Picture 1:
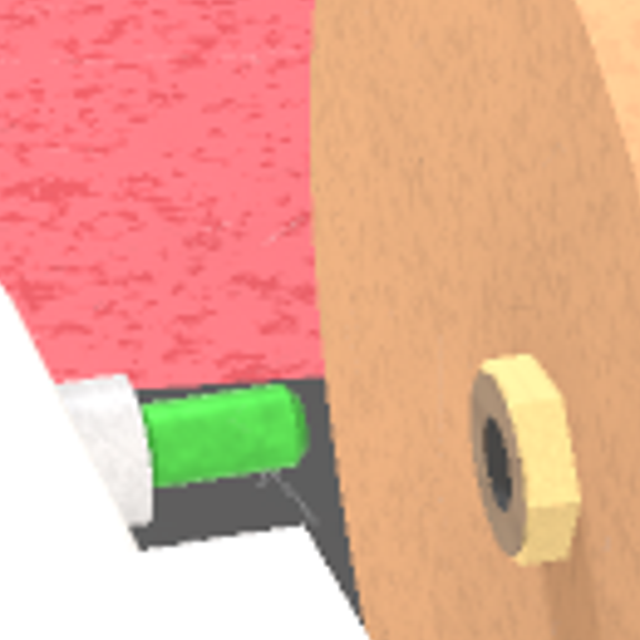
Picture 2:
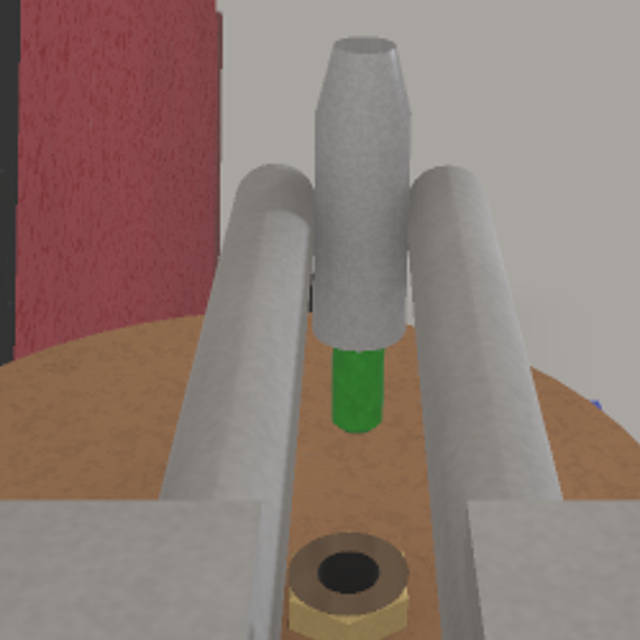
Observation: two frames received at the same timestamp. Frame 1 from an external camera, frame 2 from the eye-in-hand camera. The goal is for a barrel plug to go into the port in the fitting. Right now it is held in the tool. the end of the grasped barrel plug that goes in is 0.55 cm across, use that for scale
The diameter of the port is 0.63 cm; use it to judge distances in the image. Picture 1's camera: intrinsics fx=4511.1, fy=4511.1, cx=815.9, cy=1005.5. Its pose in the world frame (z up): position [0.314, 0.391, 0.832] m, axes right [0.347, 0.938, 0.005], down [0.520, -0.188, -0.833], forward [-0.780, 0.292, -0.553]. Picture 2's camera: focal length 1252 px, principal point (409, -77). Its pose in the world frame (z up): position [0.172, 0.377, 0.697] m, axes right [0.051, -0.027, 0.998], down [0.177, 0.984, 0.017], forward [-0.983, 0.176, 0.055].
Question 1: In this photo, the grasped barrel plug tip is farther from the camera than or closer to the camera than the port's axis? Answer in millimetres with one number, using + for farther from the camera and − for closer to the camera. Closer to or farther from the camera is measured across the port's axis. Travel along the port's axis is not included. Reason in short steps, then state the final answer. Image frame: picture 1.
Picture 1: tip at (299, 423), port at (497, 464)
Picture 2: tip at (356, 423), port at (348, 572)
Let g be the gap along the axis, d the offset away from picture 1's camera, and s the offset downward in picture 1
s ≈ -4.6 mm
In picture 1 it looks 12.4 mm out along the axis: 0.97 g + 0.25 d = 12.4
In picture 2 it looks 0.6 mm across the axis (right is positive): -0.47 d - 0.88 s = 0.6
Solving: g = 10.9 mm, d = 7.3 mm
=> 7.3

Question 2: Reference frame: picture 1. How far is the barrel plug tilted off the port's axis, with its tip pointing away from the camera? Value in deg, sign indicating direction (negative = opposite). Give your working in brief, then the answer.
If it were straight, the barrel plug would be seen about 78° from end-on
It's seen about 78° from end-on
Its rear end leans 78 - 78 = 0°
=> 0

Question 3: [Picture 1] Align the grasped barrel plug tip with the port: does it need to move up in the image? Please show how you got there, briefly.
Tip at (299, 423), port at (497, 464)
Gap along the axis ≈ 10.9 mm
Pushed straight in, it lands at (458, 398)
Its miss has a component of 71.2 px up in the image
Scale that way ≈ 15.37 px/mm
Offset = 71.2 / 15.37 = 4.6 mm
=> no
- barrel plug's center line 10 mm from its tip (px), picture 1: (150, 446)
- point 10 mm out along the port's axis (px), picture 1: (348, 488)
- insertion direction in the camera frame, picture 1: [0.94, -0.19, 0.29]
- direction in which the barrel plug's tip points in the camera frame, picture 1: [0.94, -0.19, 0.29]
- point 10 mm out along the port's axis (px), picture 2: (350, 482)
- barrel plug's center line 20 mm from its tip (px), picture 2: (360, 246)
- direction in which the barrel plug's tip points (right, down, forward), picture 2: [-0.03, 0.98, 0.18]
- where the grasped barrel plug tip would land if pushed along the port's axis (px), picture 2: (354, 516)
